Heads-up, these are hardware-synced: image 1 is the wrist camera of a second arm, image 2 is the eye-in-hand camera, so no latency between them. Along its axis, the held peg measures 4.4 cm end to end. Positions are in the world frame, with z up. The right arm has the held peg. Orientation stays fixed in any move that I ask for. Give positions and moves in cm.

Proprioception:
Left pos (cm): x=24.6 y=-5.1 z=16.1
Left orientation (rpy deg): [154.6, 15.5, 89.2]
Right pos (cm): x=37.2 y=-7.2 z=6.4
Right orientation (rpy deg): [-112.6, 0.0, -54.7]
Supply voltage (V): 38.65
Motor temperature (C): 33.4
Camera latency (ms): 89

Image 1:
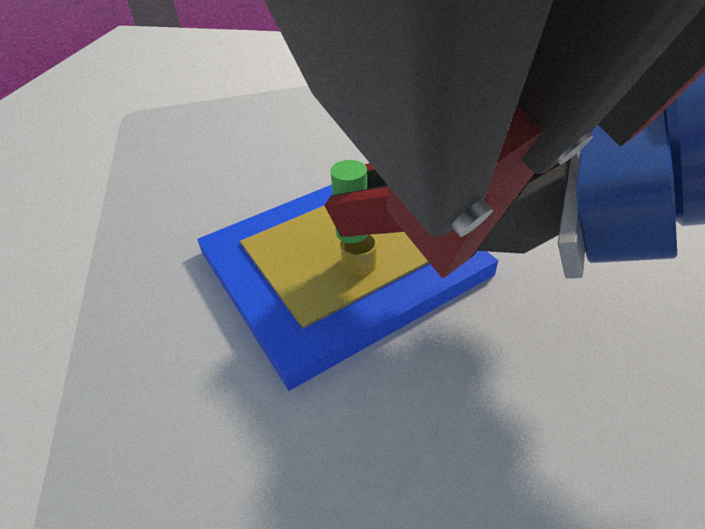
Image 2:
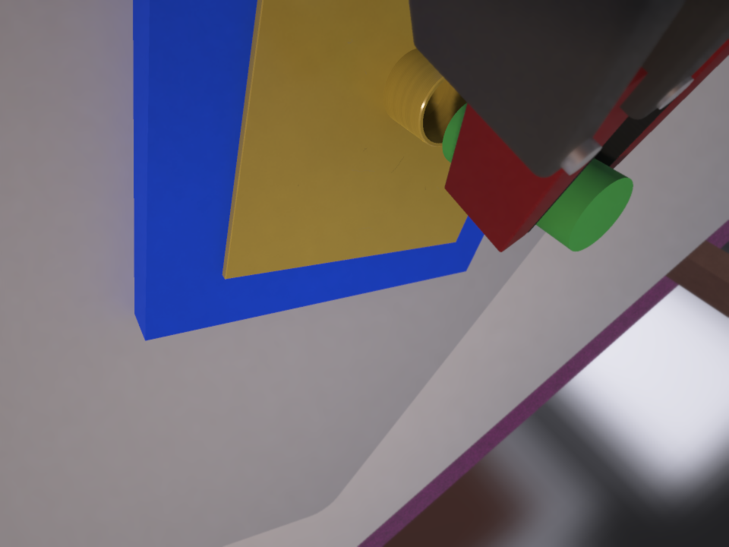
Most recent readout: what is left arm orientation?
[154.6, 15.5, 89.2]
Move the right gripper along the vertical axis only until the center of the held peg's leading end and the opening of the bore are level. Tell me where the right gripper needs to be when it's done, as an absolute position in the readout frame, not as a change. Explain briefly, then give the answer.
Now at x=37.2 y=-7.2 z=6.4
Move by x=0.0 y=0.0 z=-0.7
x: 37.2 + 0.0 = 37.2
y: -7.2 + 0.0 = -7.2
z: 6.4 - 0.7 = 5.7
Answer: x=37.2 y=-7.2 z=5.7
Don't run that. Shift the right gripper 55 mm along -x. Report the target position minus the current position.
x=-5.5 y=0.0 z=0.0
